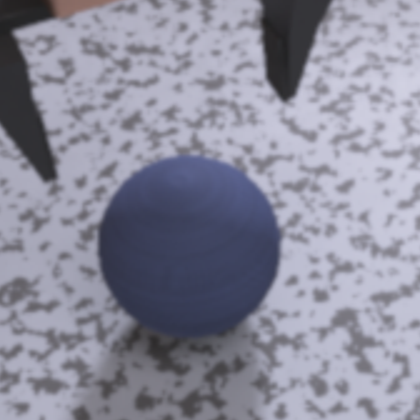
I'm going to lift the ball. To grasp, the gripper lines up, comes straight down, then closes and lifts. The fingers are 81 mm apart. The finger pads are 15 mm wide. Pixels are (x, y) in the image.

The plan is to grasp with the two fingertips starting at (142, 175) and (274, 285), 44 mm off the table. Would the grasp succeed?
Yes.
